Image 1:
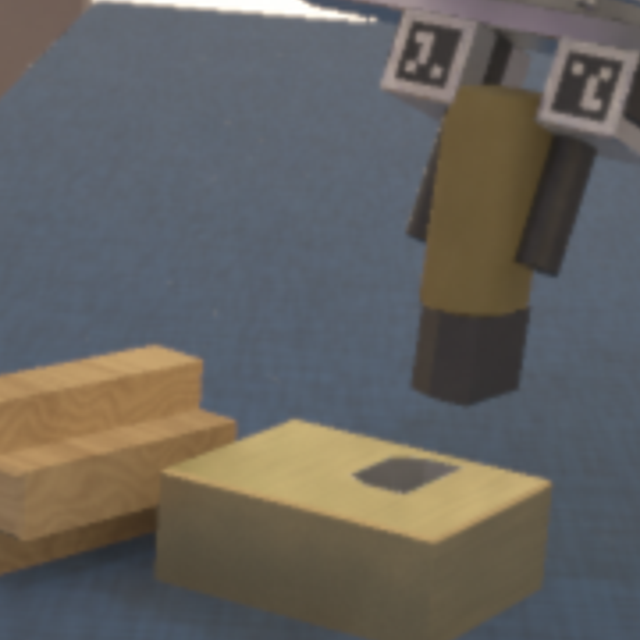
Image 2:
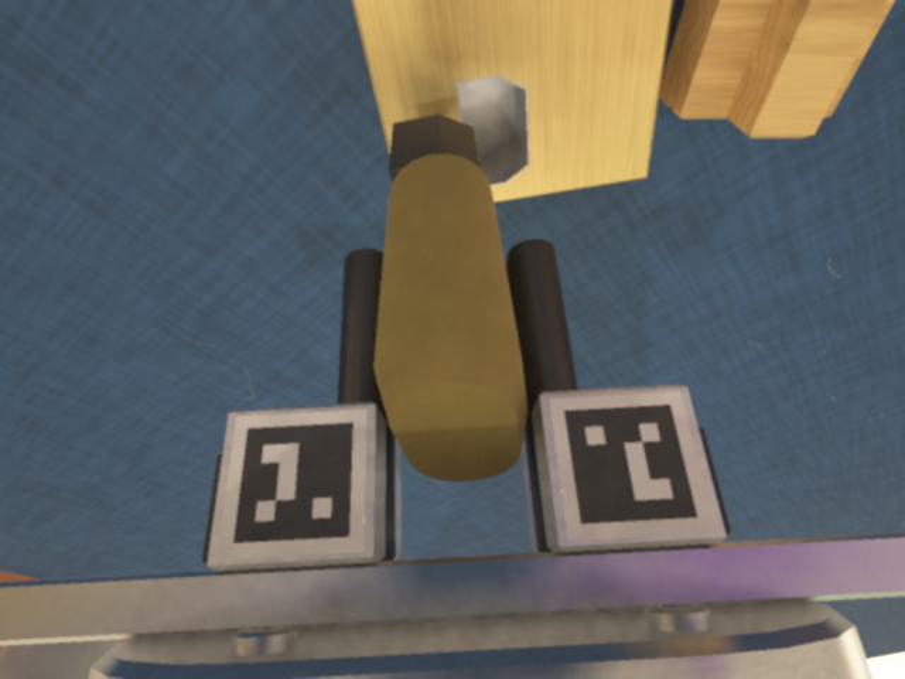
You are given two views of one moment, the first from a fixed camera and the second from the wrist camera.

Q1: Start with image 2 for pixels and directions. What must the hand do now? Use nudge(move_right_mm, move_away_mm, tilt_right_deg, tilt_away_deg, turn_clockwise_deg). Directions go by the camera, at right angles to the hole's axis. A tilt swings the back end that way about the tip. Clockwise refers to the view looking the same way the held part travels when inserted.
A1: nudge(12.2, 3.2, 2, -3, 2)
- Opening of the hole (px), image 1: (402, 473)
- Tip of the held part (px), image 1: (461, 390)
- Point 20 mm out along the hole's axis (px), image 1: (411, 376)
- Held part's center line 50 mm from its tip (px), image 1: (498, 135)
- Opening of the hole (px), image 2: (495, 134)
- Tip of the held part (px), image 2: (444, 174)
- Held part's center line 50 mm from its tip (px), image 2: (455, 379)
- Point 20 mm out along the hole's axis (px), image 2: (508, 174)
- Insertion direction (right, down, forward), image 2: [-0.06, -0.70, 0.71]
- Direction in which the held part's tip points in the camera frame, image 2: [-0.04, -0.75, 0.67]
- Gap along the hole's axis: 0.020 m
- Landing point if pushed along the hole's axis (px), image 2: (439, 134)
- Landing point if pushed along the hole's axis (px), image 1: (452, 489)
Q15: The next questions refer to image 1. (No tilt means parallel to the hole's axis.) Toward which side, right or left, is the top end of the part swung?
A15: right
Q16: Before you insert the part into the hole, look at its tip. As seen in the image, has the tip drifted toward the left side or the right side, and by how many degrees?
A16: The left side, 3 degrees
